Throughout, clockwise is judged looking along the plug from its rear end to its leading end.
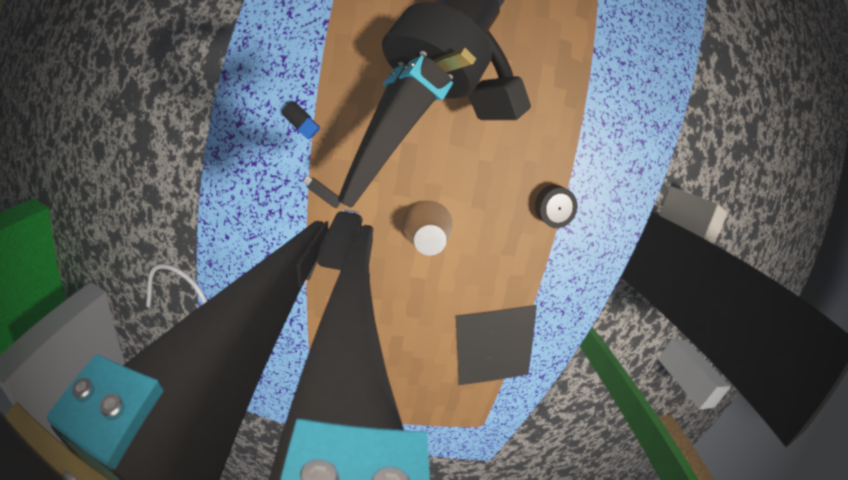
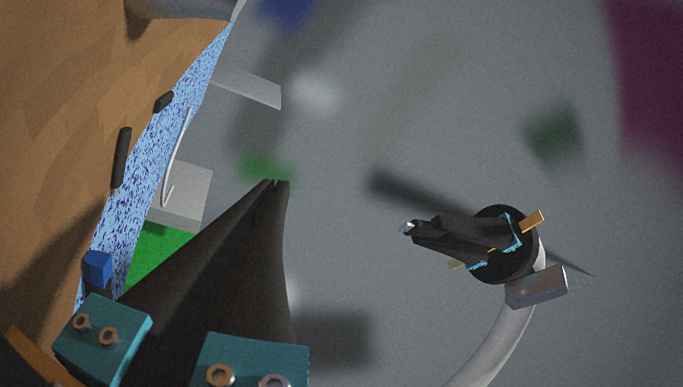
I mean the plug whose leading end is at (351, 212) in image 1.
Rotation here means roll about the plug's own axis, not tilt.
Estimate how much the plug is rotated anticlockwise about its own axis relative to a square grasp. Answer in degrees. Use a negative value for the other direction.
-6
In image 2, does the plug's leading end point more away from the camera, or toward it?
Toward
